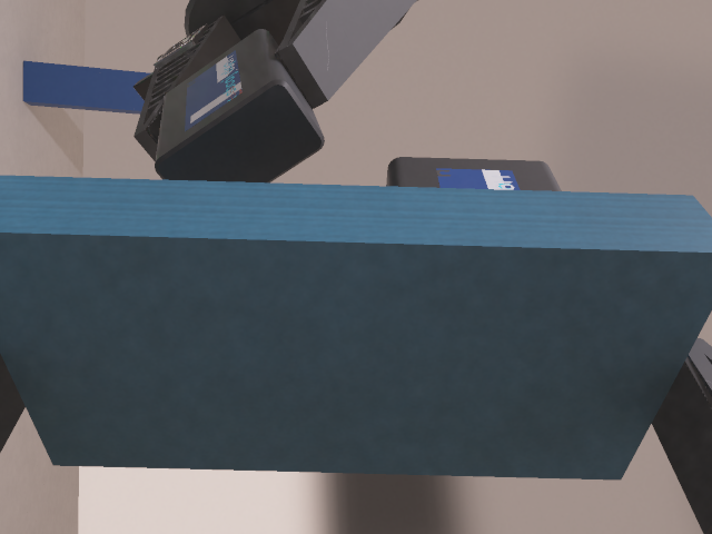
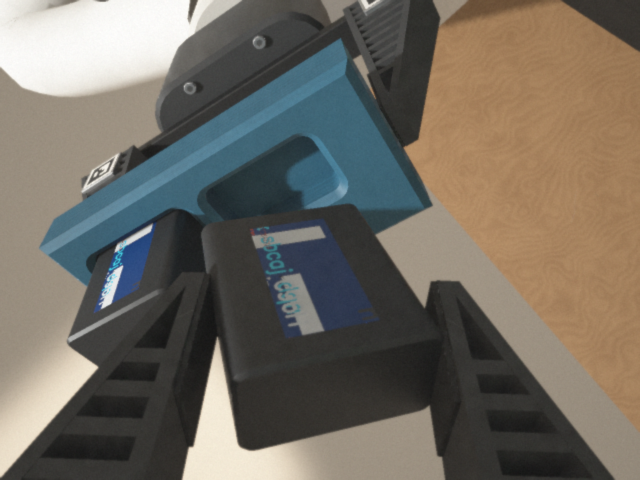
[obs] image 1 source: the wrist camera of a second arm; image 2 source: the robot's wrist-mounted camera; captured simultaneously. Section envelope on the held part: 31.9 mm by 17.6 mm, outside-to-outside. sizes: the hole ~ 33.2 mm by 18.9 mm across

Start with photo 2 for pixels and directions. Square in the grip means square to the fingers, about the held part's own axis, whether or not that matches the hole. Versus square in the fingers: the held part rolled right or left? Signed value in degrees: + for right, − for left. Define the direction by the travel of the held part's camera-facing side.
-0.9
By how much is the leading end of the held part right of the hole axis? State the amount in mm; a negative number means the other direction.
1.9
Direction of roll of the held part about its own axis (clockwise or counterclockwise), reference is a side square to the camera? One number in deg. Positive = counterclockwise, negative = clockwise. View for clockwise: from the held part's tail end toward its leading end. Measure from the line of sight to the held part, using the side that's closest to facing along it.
-16.2
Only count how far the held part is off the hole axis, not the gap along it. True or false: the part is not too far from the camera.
True
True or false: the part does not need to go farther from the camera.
False
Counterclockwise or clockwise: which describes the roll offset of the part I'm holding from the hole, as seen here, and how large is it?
Clockwise, 32.1°.
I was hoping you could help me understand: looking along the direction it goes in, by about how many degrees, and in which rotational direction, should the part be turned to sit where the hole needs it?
32.1° counterclockwise
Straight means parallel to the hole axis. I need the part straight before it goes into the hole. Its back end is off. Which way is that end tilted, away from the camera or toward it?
Toward the camera.
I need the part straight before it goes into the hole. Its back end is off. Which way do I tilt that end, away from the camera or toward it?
Away from the camera.
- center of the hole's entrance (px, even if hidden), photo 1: (250, 281)
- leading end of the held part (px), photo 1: (241, 155)
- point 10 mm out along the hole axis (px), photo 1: (258, 245)
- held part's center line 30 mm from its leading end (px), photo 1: (234, 103)
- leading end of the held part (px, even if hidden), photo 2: (282, 247)
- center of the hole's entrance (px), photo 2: (272, 193)
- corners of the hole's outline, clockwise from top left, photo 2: (199, 198), (307, 135), (345, 189), (242, 245)
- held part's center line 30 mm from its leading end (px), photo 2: (324, 350)
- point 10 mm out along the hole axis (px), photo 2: (273, 216)
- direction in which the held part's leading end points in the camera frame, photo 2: [-0.27, -0.54, 0.80]
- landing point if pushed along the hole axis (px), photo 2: (279, 166)
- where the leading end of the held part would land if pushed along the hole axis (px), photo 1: (209, 252)
